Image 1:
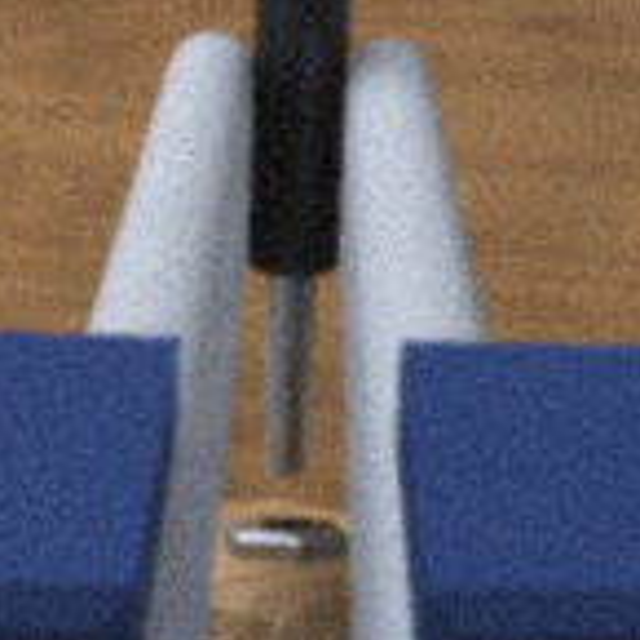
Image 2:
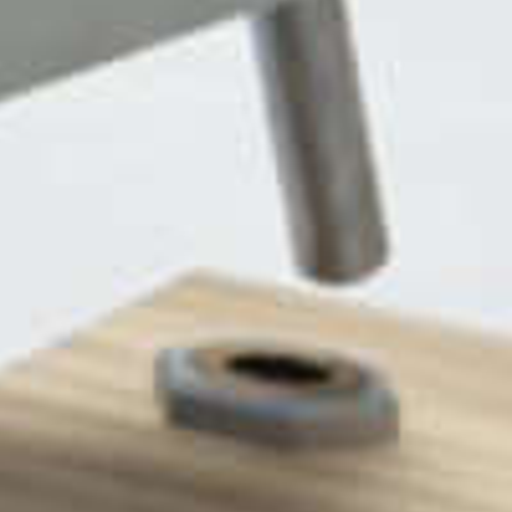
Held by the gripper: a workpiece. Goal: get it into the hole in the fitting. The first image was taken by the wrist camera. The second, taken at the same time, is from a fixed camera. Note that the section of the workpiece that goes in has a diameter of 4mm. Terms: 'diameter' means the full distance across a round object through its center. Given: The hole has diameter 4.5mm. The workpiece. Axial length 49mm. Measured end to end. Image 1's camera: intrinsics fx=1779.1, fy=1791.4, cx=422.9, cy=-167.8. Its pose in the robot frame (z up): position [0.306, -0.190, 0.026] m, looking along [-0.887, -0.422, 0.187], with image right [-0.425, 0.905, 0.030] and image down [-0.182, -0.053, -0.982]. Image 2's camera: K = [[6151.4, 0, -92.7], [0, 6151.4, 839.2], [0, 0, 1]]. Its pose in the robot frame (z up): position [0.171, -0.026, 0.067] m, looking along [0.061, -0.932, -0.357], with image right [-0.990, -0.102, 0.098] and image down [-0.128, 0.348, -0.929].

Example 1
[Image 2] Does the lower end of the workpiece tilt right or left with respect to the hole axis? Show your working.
Lower end at (345, 274)
10 mm back along its center line: (302, 43)
If it were straight, that would be at (377, 30)
The difference has a component of 72.0 px left
At about 25.51 px/mm, that's 72.0 / 25.51 = 2.8 mm
Its tail end leans asin(2.8 / 10) = 16° that way, so its lower end points right
Final answer: Right
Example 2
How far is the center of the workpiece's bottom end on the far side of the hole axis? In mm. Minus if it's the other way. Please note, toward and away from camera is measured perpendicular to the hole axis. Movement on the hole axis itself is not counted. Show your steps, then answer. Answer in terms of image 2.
Image 2: lower end at (345, 274), hole at (279, 369)
Image 1: lower end at (285, 470), hole at (286, 525)
Let g be the gap along the axis, d the offset away from image 2's camera, and s the offset to the right in image 2
s ≈ 2.1 mm
In image 2 it looks 4.1 mm out along the axis: 0.96 g + 0.28 d = 4.1
In image 1 it looks -0.3 mm across the axis (right is positive): -0.88 d + 0.48 s = -0.3
Solving: g = 3.8 mm, d = 1.5 mm
Final answer: 1.5
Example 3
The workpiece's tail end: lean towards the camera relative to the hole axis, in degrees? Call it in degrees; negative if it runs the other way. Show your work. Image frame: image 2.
If it were straight, the workpiece would be seen about 75° from end-on
It's seen about 67° from end-on
Its tail end leans 75 - 67 = 8° towards the camera, so its lower end points away from the camera
Final answer: 8
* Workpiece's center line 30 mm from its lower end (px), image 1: (298, 115)
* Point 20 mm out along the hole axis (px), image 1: (297, 269)
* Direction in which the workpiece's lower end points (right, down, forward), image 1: [-0.05, 0.99, 0.14]
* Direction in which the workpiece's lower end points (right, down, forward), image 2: [0.20, 0.86, 0.46]
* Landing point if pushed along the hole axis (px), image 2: (333, 365)
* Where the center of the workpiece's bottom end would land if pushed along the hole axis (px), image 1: (283, 518)
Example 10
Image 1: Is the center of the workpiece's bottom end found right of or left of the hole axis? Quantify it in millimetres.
Left, 0.3 mm
